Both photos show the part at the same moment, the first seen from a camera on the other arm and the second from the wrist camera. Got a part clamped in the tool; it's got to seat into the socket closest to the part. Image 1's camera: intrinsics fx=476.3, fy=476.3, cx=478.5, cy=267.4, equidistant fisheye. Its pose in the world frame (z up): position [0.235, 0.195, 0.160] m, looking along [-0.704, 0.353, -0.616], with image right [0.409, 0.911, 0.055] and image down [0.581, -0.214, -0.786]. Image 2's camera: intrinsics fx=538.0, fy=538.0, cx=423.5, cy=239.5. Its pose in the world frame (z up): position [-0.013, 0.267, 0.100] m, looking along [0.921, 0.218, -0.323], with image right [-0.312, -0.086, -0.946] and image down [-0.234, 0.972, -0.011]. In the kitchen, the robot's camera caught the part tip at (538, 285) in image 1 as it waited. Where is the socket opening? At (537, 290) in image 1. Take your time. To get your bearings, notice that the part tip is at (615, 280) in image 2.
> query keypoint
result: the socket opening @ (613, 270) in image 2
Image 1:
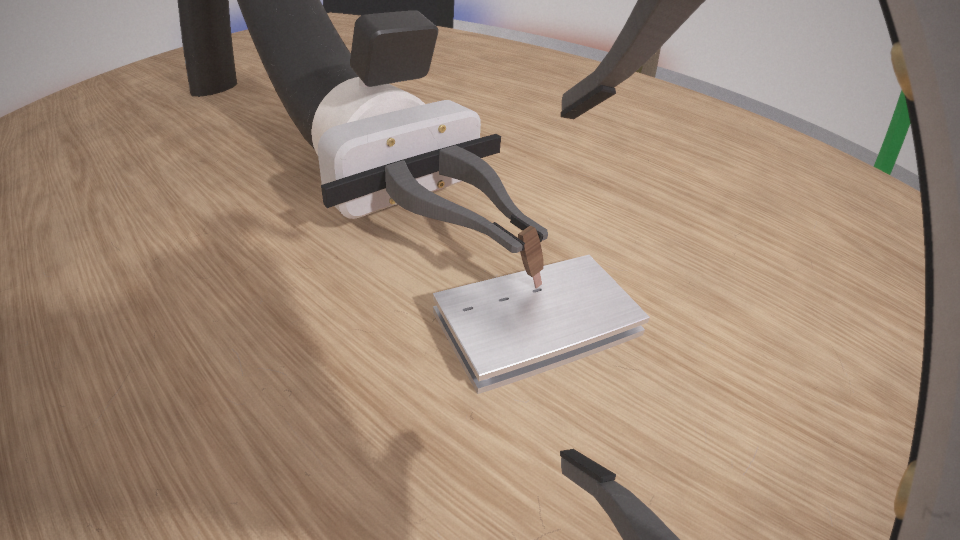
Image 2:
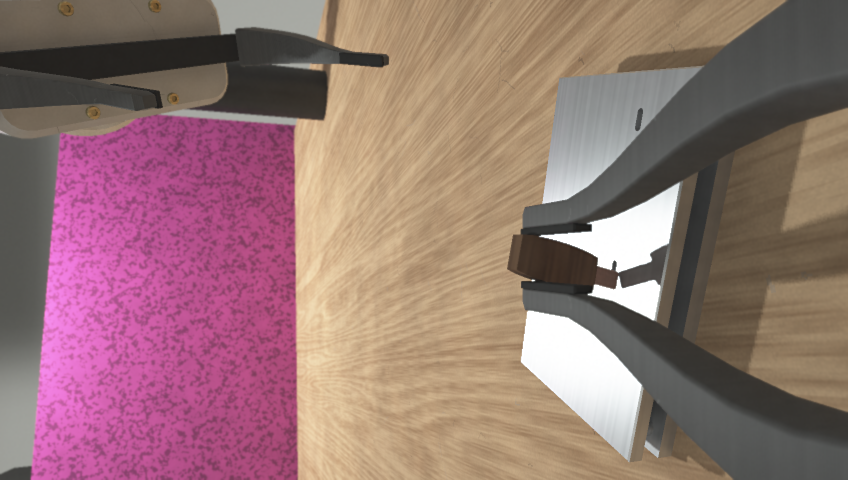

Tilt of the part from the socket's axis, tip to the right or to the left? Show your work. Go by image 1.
Tip at (538, 285)
30 mm back along its center line: (527, 235)
If it were straight, that would be at (547, 234)
The difference has a component of 19.5 px to the left
At about 2.23 px/mm, that's 19.5 / 2.23 = 8.7 mm
Its tail end leans asin(8.7 / 30) = 17° that way, so its tip points to the right
Final answer: Right
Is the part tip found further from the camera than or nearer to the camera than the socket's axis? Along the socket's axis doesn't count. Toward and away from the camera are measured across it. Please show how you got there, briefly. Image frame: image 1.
Image 1: tip at (538, 285), socket at (537, 290)
Image 2: tip at (615, 280), socket at (613, 270)
Let g be the gap along the axis, d the offset away from image 1's camera, and s the offset to the right in image 1
s ≈ 0.3 mm
In image 1 it looks 2.4 mm out along the axis: 0.77 g + 0.64 d = 2.4
In image 2 it looks -0.4 mm out along the axis: 0.79 g - 0.37 d + 0.49 s = -0.4
Solving: g = 0.7 mm, d = 2.9 mm
Final answer: Further
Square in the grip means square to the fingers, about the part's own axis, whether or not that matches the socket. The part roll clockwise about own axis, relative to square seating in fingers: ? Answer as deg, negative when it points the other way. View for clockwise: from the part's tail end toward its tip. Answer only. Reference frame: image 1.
1
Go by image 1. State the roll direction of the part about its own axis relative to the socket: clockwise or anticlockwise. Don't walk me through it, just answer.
Anticlockwise
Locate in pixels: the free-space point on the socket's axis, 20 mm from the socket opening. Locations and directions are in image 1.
(542, 257)
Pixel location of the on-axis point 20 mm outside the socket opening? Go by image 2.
(542, 271)
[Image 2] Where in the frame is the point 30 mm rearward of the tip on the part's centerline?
(523, 254)
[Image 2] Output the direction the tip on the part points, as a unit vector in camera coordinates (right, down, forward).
[0.84, 0.23, 0.50]
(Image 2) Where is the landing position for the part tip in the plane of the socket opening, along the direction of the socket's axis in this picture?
(617, 280)
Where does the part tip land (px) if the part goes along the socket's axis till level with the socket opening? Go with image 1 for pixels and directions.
(538, 286)
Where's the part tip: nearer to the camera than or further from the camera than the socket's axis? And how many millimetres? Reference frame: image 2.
Nearer, 1.5 mm
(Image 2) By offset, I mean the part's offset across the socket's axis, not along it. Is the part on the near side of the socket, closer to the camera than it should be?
Yes
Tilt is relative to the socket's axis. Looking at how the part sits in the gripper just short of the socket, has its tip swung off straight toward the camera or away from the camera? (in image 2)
Its tip has swung 13° away from the camera.
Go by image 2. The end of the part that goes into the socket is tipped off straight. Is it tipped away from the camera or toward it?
away
